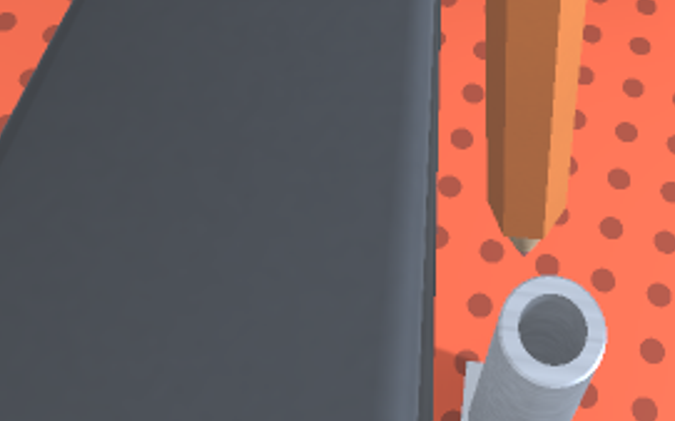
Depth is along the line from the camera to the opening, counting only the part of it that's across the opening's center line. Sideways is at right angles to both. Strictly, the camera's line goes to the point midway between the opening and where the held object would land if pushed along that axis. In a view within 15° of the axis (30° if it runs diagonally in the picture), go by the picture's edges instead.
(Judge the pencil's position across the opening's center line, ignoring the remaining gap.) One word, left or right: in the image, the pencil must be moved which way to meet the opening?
right
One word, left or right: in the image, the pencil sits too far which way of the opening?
left
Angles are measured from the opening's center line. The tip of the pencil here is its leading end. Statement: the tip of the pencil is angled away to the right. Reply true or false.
true
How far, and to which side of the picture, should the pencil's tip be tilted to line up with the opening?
5.3° to the left
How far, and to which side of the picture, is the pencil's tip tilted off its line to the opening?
5.3° to the right
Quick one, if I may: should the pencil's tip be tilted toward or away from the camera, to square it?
Toward
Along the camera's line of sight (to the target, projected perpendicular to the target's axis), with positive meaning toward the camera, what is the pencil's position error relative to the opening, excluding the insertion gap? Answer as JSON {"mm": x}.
{"mm": 3}
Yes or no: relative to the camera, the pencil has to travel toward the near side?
No
